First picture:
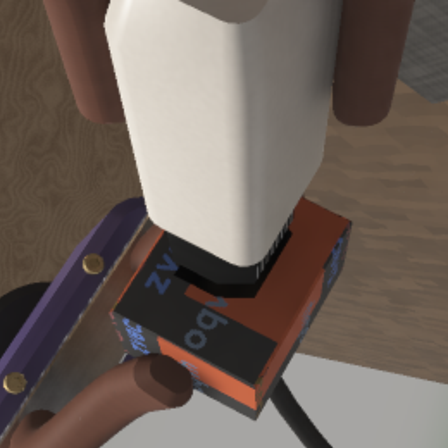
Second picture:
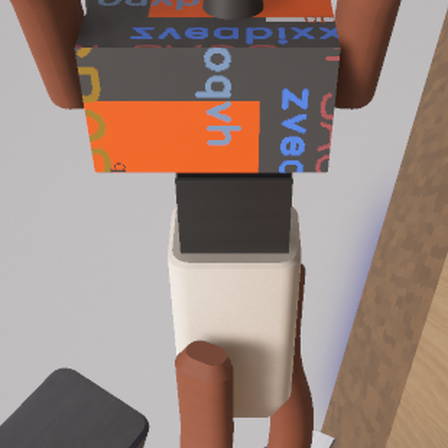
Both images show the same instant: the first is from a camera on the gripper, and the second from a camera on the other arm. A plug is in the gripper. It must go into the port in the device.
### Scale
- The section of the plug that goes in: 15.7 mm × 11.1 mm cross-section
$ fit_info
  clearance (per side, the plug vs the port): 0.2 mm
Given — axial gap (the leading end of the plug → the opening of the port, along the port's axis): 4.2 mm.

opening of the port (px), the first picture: [237, 247]
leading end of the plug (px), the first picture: [237, 233]
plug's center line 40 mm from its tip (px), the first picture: [230, 28]
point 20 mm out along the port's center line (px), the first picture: [234, 169]
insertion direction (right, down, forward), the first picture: [-0.01, 0.28, 0.96]
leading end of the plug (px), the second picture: [234, 155]
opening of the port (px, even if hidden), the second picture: [234, 129]
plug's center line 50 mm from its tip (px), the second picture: [235, 389]
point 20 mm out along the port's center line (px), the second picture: [234, 246]
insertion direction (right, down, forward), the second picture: [0.00, -0.69, -0.73]
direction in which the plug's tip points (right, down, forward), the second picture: [0.00, -0.68, -0.73]
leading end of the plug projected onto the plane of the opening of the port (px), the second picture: [234, 128]
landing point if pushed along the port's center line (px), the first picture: [238, 247]
